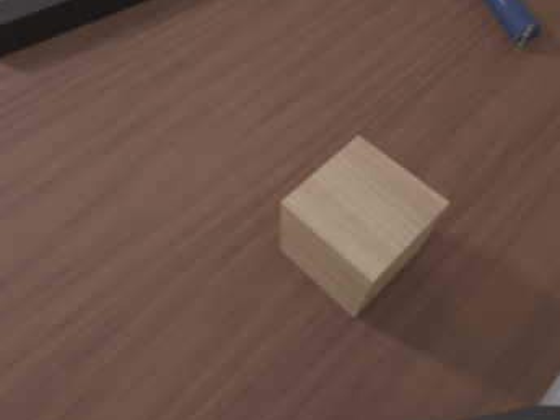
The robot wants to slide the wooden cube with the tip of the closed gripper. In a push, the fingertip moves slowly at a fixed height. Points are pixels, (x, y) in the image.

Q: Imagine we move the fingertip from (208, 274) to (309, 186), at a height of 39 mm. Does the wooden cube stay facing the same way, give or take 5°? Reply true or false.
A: false
